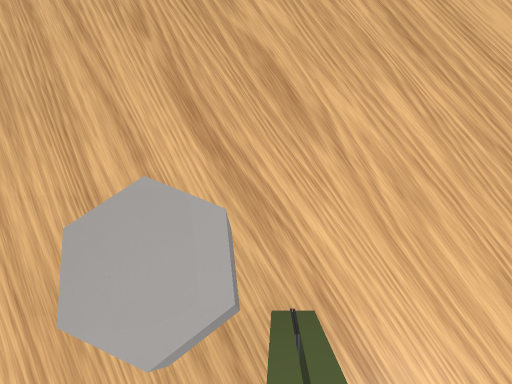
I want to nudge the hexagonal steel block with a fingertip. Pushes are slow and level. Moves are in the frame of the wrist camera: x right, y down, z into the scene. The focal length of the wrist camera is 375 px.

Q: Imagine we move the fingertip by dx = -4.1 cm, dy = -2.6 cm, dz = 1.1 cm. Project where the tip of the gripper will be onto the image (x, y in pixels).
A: (177, 242)

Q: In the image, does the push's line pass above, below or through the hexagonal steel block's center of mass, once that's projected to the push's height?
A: Above it

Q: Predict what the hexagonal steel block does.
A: It slides, and turns counterclockwise by about 20° (seen from above).
